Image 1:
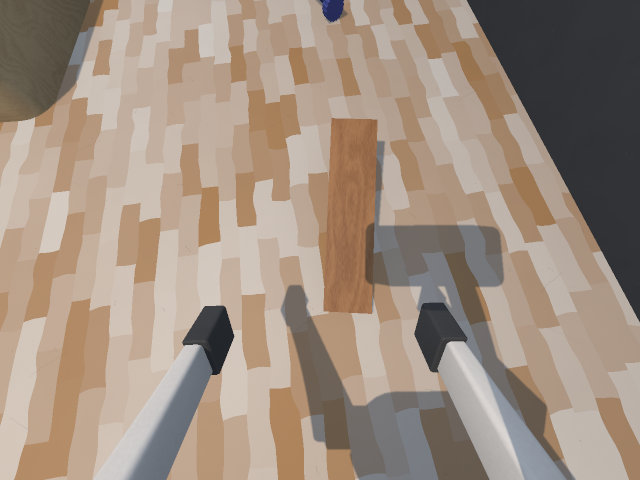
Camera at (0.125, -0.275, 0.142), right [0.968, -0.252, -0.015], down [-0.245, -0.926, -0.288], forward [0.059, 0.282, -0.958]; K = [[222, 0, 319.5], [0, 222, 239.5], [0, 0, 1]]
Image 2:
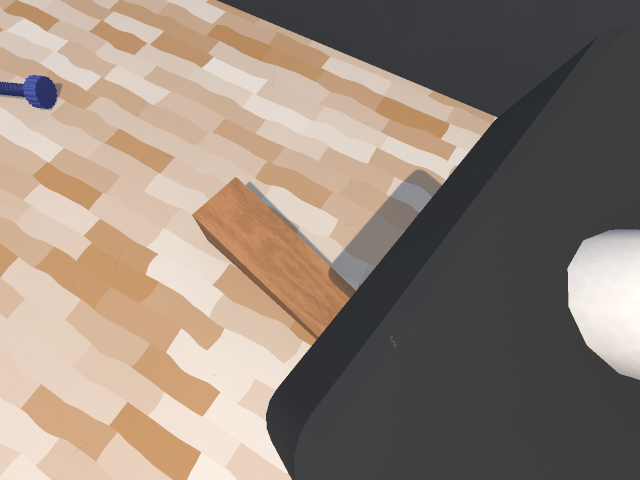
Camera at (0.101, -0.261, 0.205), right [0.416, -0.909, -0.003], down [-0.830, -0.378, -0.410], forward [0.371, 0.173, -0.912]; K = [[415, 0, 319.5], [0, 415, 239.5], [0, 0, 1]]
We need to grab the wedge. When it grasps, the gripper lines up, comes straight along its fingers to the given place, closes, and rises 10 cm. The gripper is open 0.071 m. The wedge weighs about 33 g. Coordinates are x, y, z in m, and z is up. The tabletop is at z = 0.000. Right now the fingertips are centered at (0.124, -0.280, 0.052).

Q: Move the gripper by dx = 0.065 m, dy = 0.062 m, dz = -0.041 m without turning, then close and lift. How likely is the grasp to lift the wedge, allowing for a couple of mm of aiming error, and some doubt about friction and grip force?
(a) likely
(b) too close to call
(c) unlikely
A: c
